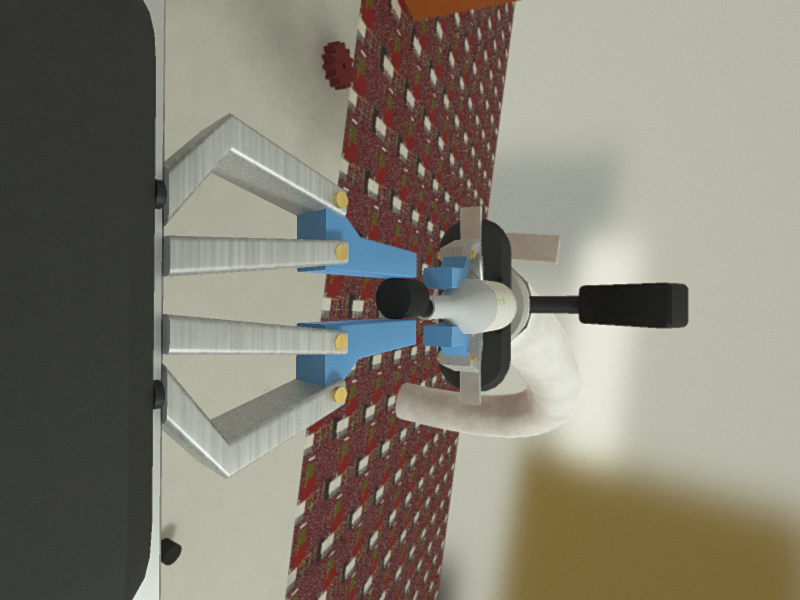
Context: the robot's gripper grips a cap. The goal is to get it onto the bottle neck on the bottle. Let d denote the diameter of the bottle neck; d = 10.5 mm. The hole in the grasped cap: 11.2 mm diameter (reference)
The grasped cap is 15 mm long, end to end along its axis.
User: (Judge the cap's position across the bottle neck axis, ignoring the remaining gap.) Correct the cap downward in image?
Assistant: Yes
